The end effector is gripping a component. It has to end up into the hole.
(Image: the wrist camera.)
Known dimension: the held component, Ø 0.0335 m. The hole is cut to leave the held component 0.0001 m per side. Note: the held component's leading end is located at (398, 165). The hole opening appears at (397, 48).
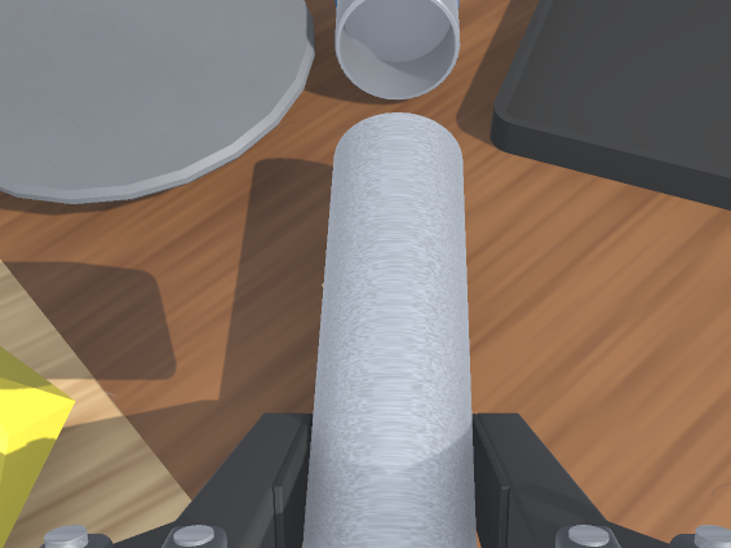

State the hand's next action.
It's lined up and straight, so guide it straight in.
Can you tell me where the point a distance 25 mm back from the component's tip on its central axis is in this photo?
(396, 242)
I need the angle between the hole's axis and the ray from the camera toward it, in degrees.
36
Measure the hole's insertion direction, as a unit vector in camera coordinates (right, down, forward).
[0.00, -0.90, 0.44]
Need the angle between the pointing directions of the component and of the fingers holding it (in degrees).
50
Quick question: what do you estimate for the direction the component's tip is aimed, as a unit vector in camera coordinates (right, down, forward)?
[0.02, -0.90, 0.44]
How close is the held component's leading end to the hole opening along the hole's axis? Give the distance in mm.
45.3 mm
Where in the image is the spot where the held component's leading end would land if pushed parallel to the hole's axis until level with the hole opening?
(397, 48)
